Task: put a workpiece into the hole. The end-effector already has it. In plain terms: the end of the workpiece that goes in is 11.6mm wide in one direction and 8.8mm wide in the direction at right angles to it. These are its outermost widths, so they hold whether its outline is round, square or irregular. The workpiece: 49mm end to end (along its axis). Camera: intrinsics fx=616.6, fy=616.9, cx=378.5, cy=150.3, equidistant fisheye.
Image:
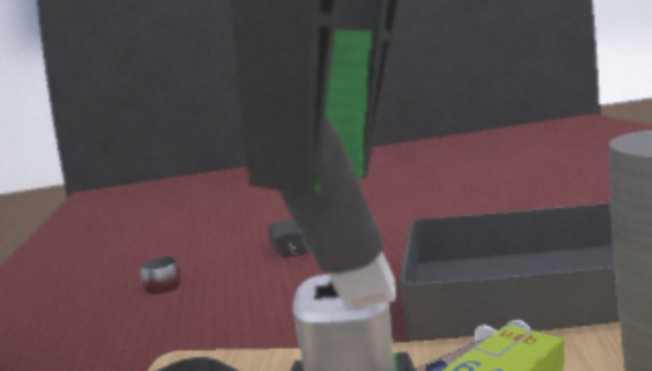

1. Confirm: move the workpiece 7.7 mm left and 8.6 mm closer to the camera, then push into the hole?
No. That move goes the wrong way. Tilt the workpiece's back end 14.3° right and 16.3° farther from the camera, pivoting on its leading end. Roll it 3.2° counterclockwise, as seen from its back end. Shift the workpiece 7.7 mm left and 8.6 mm farther from the camera. Then slide it straight in.
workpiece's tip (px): (371, 295)
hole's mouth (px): (338, 290)
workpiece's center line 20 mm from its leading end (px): (342, 236)
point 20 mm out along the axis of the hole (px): (329, 217)
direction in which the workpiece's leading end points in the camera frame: [0.30, 0.78, 0.55]
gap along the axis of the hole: 2.6 mm
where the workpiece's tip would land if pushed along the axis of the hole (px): (372, 305)
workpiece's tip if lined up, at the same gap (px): (337, 281)
